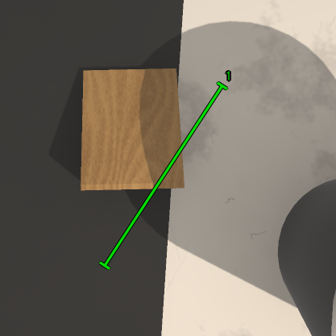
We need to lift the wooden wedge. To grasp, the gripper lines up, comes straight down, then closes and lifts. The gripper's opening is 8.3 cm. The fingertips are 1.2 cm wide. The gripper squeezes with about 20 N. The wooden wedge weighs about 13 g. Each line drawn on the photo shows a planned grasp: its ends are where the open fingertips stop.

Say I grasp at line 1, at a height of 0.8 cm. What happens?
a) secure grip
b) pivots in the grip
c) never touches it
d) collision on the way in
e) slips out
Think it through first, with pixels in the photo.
Open fingertips: (104, 265) and (222, 85)
Way in: clear.
The fingers overlap it by 1.4 cm from their tips.
They meet a corner or a slope.
That's too steep for friction to hold.
Answer: e
